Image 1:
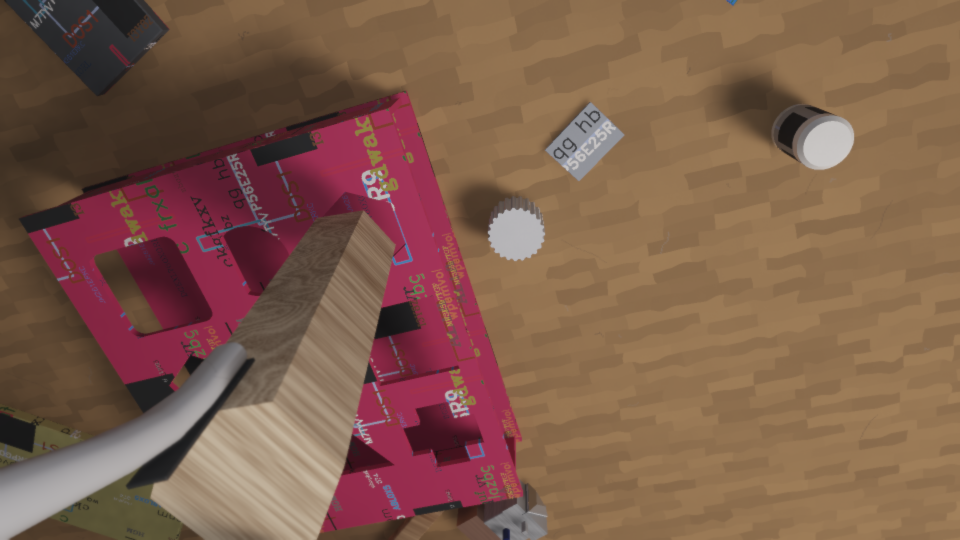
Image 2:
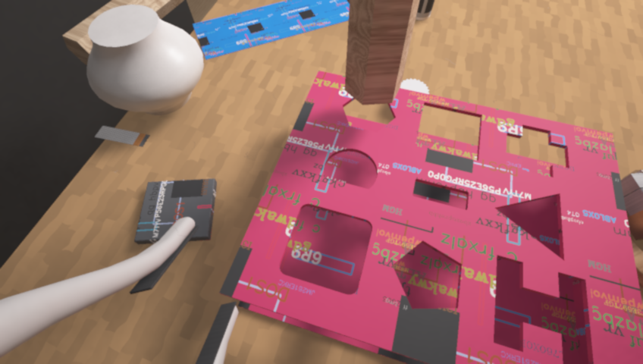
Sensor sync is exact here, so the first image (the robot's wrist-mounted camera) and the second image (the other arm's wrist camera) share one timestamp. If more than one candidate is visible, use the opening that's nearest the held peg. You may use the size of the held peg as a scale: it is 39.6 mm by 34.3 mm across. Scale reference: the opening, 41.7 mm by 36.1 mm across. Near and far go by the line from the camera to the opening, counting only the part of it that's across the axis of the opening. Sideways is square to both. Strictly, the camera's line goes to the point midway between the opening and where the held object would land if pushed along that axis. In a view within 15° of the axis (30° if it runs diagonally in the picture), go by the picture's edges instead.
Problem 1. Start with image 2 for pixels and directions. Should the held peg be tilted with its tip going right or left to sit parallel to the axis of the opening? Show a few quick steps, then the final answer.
Tip at (372, 88)
50 mm back along its center line: (382, 15)
If it were straight, that would be at (385, 21)
The difference has a component of 3.4 px left
At about 1.77 px/mm, that's 3.4 / 1.77 = 1.9 mm
Its tail end leans asin(1.9 / 50) = 2° that way, so its tip points right
Final answer: Left
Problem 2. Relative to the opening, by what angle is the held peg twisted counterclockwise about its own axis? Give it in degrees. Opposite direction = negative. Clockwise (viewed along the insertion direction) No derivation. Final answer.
22
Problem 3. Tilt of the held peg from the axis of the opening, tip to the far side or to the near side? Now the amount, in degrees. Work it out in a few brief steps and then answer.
Tip at (372, 88)
50 mm back along its center line: (382, 15)
If it were straight, that would be at (385, 21)
The difference has a component of 7.1 px to the far side
At about 1.08 px/mm, that's 7.1 / 1.08 = 6.6 mm
Its tail end leans asin(6.6 / 50) = 8° that way, so its tip points to the near side
Final answer: Near side, 8°
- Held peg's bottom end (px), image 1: (349, 252)
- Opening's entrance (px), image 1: (361, 233)
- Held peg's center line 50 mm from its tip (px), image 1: (329, 298)
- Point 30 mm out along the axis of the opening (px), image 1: (345, 260)
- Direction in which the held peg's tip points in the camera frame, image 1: [-0.06, -0.35, 0.94]
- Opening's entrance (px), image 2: (368, 111)
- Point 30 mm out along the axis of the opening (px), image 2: (374, 80)
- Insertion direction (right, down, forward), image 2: [0.00, 0.49, 0.87]
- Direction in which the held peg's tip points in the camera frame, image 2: [0.01, 0.61, 0.80]
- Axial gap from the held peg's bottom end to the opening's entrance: 22.9 mm
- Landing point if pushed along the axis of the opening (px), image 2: (368, 111)
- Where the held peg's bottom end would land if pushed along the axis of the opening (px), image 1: (361, 232)
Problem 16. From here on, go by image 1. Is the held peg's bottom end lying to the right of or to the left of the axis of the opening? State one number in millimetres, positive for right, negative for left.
-0.2
